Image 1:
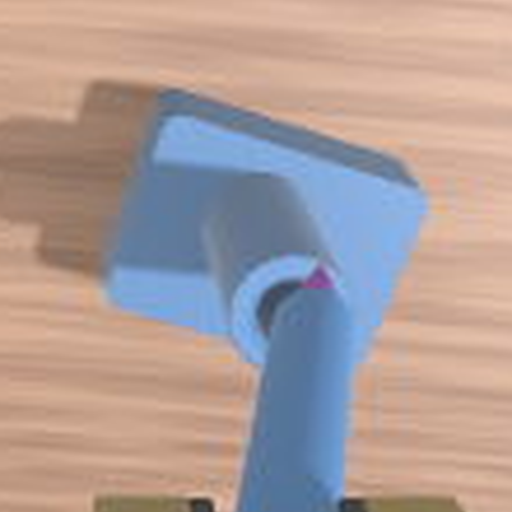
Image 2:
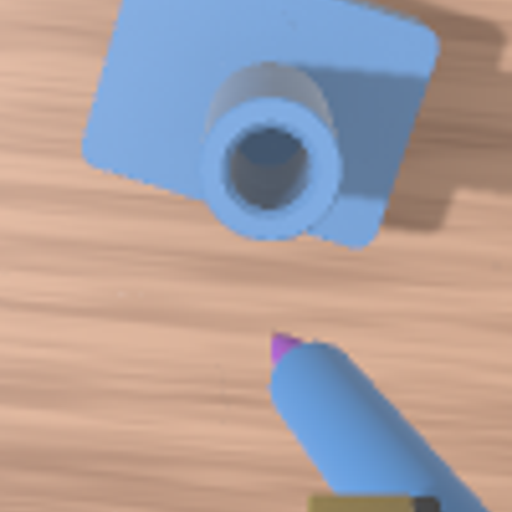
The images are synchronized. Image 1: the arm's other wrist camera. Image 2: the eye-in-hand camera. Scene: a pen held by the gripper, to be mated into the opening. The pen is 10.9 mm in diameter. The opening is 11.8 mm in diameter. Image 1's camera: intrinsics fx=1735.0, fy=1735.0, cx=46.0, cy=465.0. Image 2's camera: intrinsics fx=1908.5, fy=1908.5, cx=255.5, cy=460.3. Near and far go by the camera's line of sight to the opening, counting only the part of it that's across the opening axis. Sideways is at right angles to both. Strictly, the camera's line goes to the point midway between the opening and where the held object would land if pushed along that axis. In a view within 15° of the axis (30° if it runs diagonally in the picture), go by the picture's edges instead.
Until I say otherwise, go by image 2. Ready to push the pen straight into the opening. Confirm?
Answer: Not yet. Swing the pen's tail end 11° left, pivoting on its leading end. Move the pen 17.7 mm up in the image. Then push it straight in.
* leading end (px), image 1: (321, 267)
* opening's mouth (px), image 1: (291, 317)
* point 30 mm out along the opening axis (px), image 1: (318, 388)
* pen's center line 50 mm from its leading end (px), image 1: (303, 399)
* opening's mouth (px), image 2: (270, 170)
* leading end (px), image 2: (274, 335)
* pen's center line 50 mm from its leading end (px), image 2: (362, 445)
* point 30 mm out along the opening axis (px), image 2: (272, 206)
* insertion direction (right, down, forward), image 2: [0.00, -0.30, 0.95]
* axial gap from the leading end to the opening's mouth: 27.3 mm
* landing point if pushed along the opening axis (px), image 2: (272, 290)
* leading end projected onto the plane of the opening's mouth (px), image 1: (296, 211)

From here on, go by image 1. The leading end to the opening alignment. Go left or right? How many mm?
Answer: left, 6.9 mm
